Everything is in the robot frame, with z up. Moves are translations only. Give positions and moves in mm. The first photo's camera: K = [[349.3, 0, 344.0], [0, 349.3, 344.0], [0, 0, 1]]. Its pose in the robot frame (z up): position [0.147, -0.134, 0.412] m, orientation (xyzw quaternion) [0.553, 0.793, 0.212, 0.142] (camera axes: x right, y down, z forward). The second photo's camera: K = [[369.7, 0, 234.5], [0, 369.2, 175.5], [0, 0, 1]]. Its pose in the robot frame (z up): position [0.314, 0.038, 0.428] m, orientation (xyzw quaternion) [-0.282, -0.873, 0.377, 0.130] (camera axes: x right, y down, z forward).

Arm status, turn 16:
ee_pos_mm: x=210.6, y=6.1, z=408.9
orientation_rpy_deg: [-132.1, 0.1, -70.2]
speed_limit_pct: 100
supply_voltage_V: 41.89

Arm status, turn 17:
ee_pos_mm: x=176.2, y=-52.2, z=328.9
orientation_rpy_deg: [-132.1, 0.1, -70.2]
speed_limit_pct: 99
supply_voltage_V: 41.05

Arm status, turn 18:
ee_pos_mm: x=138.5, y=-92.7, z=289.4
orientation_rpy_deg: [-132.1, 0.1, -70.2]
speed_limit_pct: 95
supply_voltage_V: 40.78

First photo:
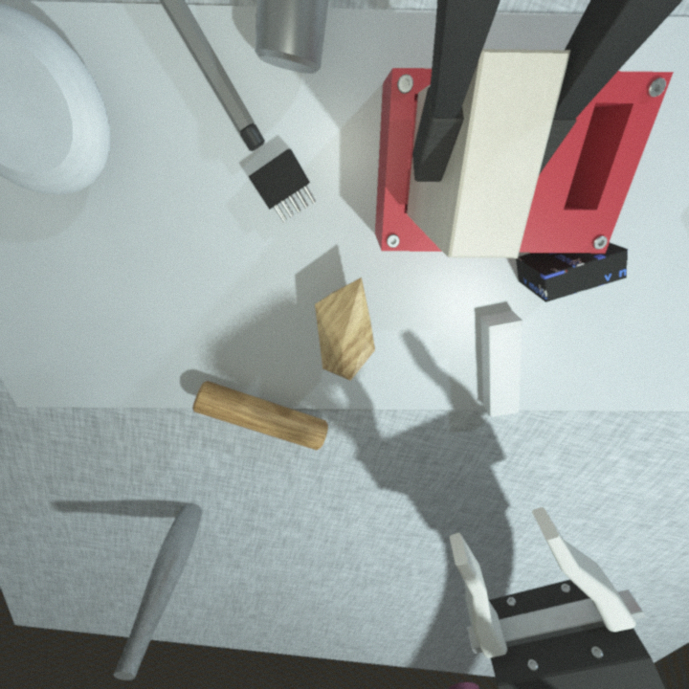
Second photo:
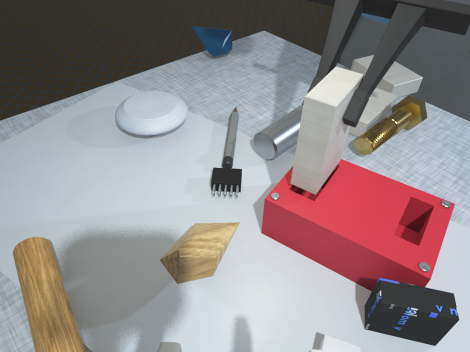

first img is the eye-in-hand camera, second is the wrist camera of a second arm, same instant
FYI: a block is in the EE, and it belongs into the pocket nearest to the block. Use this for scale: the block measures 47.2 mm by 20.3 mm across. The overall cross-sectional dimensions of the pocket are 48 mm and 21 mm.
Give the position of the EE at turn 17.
x=176.2, y=-52.2, z=328.9
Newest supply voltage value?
40.78 V
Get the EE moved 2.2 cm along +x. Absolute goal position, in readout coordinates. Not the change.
x=160.5, y=-92.7, z=289.4
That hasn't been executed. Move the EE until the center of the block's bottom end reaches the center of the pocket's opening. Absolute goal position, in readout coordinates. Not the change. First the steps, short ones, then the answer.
Now at x=138.5, y=-92.7, z=289.4
Move by x=0.0, y=0.0, z=-5.5
x: 138.5 + 0.0 = 138.5
y: -92.7 + 0.0 = -92.7
z: 289.4 - 5.5 = 283.9
So: x=138.5, y=-92.7, z=283.9
